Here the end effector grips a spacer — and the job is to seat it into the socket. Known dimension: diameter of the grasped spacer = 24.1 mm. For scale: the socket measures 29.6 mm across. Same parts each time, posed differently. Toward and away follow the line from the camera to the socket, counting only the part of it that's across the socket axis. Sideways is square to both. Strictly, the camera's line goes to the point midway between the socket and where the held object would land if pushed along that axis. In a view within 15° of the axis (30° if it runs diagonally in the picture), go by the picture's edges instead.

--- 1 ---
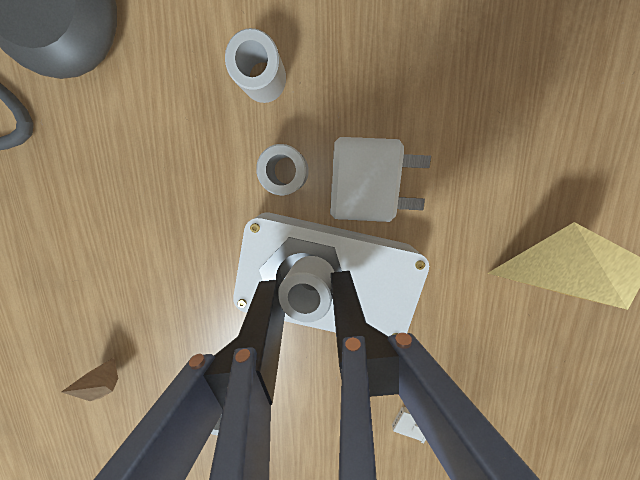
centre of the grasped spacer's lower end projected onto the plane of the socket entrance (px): (312,276)
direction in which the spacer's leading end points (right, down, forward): [0.16, -0.24, 0.96]

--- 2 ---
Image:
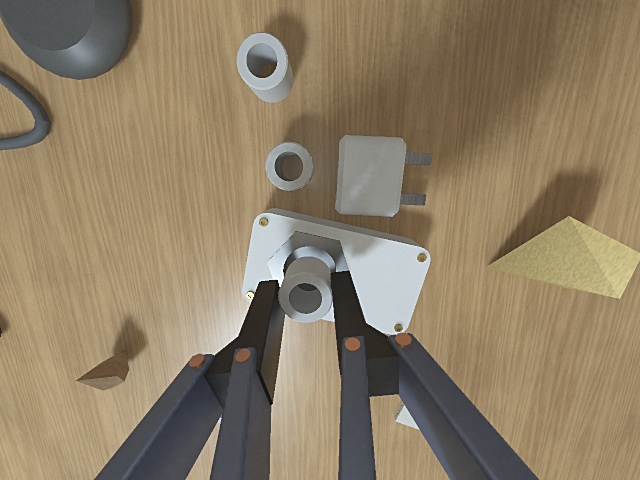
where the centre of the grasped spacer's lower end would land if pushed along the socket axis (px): (309,272)
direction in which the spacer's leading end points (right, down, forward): [0.04, -0.22, 0.97]

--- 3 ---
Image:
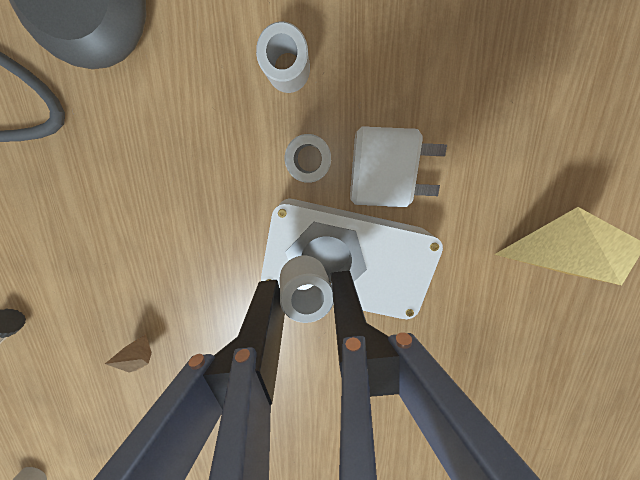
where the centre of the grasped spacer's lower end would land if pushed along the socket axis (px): (305,264)
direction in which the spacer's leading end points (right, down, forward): [-0.13, -0.27, 0.95]

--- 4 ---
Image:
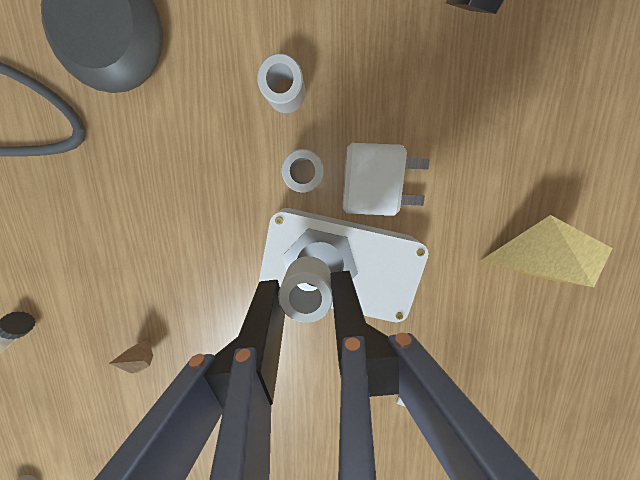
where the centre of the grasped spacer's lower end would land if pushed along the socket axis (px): (311,262)
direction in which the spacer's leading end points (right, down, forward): [0.04, -0.22, 0.97]

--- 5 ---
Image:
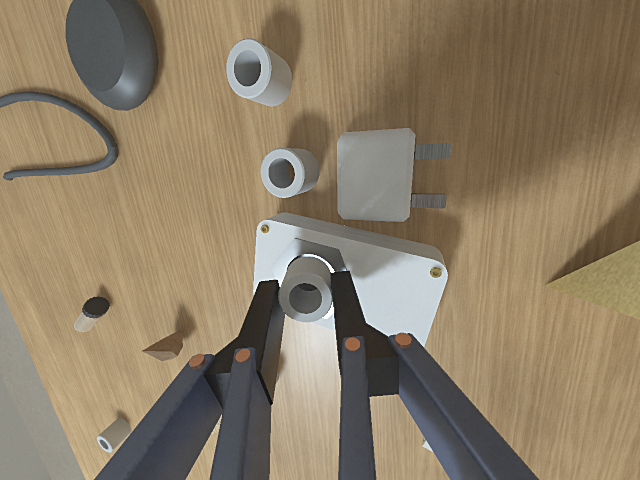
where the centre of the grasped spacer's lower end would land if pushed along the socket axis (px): (311,275)
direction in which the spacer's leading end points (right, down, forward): [0.04, -0.22, 0.97]

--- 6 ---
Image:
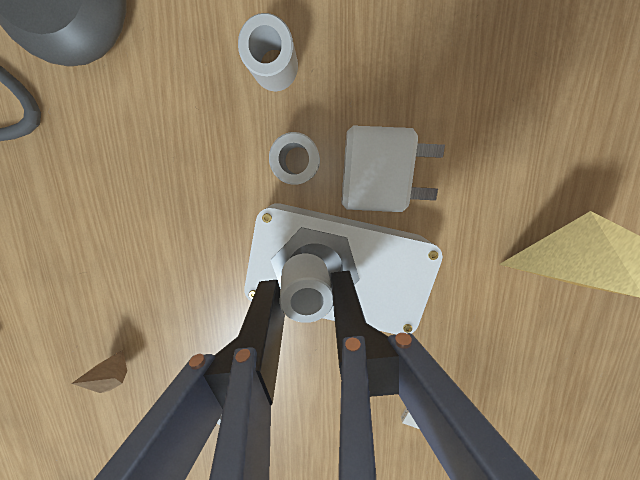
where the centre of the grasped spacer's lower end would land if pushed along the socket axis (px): (305,271)
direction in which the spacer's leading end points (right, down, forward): [-0.08, -0.38, 0.92]
